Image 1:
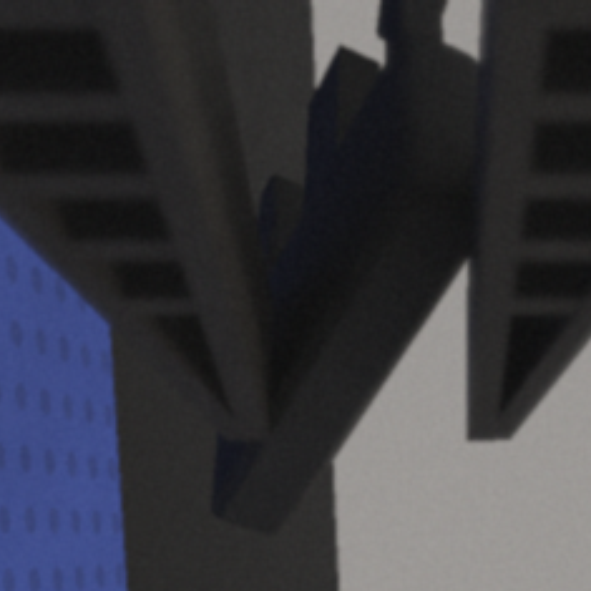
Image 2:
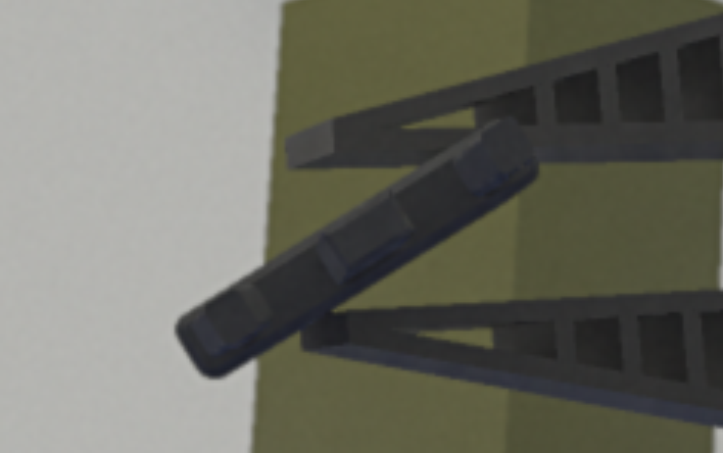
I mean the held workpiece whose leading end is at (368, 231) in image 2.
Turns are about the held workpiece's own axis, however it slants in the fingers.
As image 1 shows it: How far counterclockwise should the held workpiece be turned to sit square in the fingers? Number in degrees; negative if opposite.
28

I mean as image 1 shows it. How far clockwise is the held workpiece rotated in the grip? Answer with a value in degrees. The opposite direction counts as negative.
28
